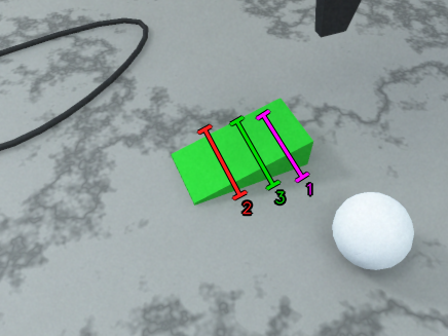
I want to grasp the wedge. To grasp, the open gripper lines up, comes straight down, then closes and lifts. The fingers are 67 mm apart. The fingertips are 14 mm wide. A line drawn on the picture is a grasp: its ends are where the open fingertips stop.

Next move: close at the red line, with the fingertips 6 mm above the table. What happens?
It's held firmly, and lifts cleanly.
